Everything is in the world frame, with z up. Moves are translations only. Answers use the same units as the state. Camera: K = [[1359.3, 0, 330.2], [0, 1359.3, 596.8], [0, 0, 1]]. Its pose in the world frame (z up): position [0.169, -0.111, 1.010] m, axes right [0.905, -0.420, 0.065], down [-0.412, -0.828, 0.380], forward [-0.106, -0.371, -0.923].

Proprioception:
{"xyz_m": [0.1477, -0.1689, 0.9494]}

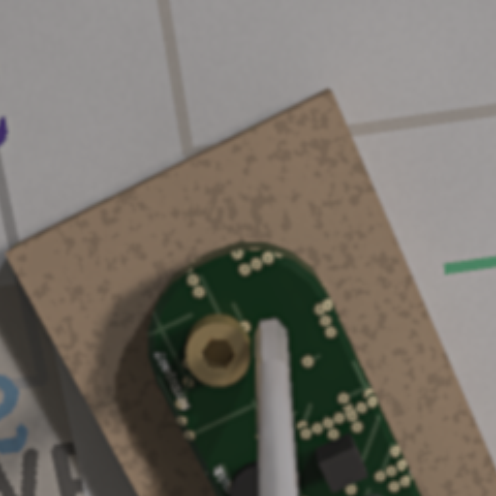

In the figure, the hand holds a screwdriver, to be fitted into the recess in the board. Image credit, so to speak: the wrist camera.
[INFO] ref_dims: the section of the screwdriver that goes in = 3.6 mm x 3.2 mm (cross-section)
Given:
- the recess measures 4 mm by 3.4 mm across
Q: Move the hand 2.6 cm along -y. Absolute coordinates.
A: [0.1477, -0.1949, 0.9494]
